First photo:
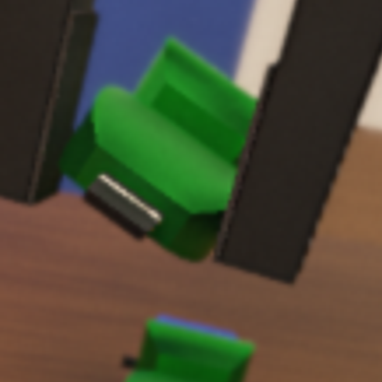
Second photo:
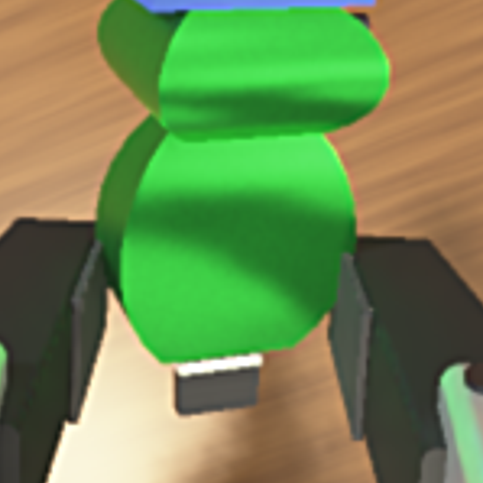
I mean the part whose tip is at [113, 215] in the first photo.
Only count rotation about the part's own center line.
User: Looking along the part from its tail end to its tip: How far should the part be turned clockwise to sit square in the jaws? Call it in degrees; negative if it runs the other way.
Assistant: 20

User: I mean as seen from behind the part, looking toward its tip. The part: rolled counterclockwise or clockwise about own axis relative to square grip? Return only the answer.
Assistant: Counterclockwise

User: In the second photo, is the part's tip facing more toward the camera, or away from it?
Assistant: Away

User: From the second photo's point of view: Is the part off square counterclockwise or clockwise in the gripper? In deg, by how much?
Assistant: Counterclockwise, 20°

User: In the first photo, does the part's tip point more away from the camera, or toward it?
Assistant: Toward

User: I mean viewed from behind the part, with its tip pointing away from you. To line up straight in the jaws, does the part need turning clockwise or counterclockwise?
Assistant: Clockwise
